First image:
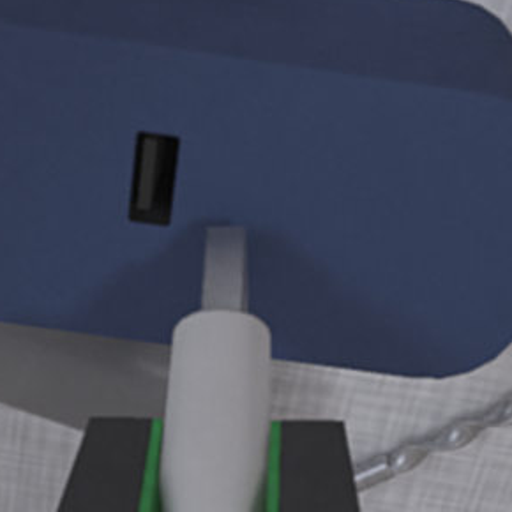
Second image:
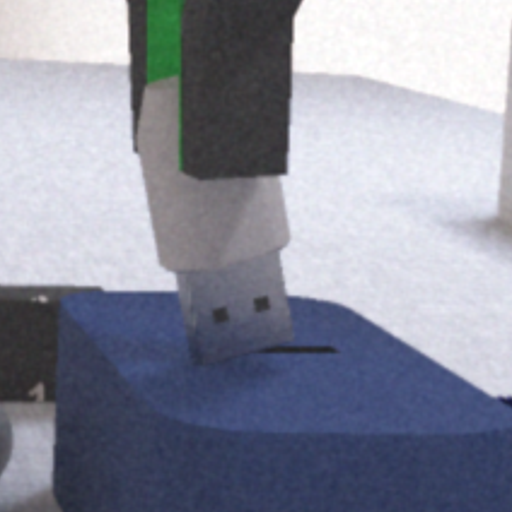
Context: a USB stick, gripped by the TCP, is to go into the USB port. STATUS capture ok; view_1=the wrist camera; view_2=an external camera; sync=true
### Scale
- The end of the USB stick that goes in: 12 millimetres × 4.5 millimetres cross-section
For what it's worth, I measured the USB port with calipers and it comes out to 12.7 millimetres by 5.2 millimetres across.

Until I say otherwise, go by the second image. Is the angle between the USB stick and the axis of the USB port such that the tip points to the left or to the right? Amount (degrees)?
12.5 deg right

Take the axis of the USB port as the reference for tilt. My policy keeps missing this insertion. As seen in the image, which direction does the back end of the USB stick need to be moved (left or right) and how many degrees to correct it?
Right, 12.5 degrees

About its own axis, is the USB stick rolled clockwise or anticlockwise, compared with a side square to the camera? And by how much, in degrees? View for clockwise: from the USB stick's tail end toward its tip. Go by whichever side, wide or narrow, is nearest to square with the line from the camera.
18.0 deg anticlockwise

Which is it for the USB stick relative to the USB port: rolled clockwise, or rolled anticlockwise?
Anticlockwise

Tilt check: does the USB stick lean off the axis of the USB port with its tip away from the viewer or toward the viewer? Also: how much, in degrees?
7.7 deg away

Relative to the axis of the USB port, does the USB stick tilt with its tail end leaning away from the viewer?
No

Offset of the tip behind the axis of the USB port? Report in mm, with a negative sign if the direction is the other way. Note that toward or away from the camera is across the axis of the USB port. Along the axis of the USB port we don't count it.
-12

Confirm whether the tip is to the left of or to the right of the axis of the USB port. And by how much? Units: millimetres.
6 mm left

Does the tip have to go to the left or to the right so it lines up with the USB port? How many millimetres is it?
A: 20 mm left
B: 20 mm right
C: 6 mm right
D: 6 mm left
C
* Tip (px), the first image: [227, 258]
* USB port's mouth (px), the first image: [153, 179]
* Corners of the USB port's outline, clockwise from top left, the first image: [136, 129], [181, 136], [170, 227], [127, 221]
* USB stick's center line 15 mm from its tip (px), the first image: [221, 375]
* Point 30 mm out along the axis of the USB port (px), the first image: [98, 374]
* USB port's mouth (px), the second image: [288, 349]
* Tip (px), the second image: [242, 350]
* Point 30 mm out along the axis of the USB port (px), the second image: [303, 110]
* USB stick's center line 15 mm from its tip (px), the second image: [221, 231]
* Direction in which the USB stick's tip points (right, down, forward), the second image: [0.17, 0.95, 0.27]
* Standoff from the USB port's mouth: 2 mm
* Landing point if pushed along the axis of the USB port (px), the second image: [241, 363]
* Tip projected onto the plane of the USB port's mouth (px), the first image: [229, 249]

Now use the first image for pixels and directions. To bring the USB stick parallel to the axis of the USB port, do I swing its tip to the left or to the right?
Right
